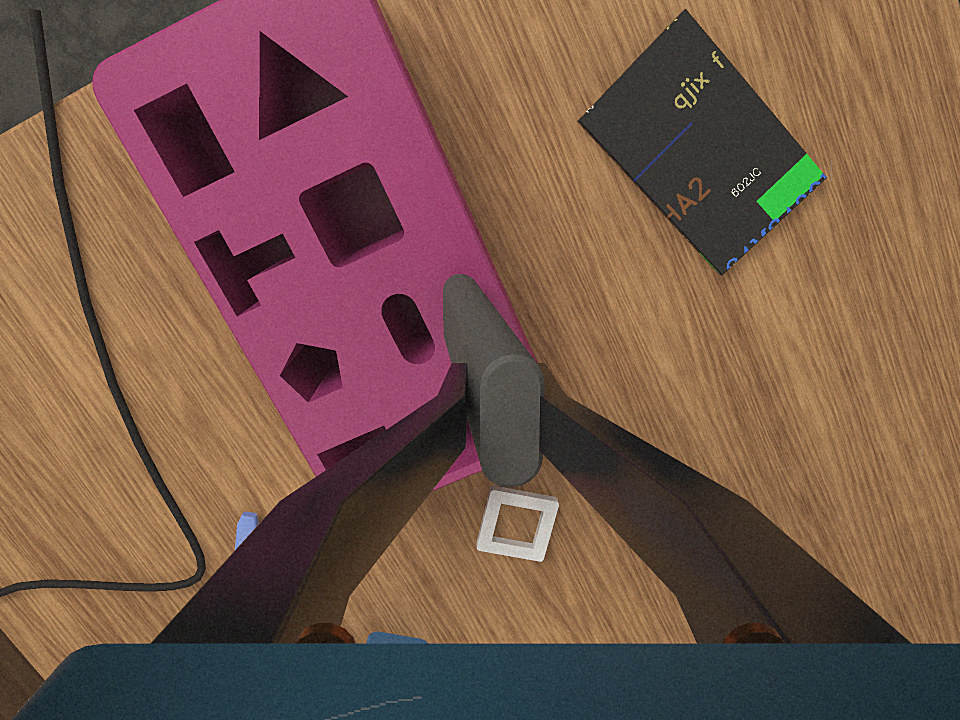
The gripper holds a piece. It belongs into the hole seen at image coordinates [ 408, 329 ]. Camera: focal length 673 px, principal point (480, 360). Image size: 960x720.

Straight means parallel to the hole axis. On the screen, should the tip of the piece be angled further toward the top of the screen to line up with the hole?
Yes
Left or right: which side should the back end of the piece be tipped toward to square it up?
Left
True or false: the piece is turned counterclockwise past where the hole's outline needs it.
False
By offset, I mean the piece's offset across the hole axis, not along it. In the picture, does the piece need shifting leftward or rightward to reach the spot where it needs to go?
It needs shifting leftward.
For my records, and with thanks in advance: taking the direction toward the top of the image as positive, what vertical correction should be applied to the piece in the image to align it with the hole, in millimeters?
-8.8 mm
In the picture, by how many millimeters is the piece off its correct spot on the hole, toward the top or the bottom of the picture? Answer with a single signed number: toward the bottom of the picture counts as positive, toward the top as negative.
-8.8 mm
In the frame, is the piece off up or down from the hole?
up
